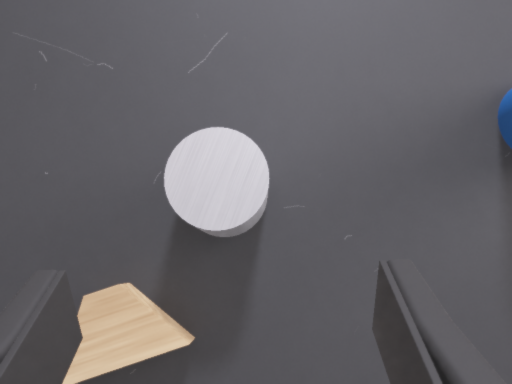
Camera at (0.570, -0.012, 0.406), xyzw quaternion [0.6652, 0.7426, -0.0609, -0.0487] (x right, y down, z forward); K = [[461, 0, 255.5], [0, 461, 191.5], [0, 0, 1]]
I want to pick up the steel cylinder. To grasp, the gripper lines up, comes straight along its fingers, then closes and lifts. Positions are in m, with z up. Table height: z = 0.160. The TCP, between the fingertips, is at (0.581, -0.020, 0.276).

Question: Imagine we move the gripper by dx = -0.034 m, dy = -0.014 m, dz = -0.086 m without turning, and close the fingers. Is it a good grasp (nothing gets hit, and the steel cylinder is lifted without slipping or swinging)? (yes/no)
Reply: yes

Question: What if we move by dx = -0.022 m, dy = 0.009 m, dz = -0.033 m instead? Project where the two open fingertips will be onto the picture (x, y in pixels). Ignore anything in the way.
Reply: (148, 235) and (381, 228)

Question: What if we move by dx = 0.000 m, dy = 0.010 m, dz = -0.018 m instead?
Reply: (129, 303) and (392, 295)

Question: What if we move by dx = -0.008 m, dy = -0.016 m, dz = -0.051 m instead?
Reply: (90, 267) and (302, 260)

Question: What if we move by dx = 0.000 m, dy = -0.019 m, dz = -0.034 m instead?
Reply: (61, 290) and (297, 283)
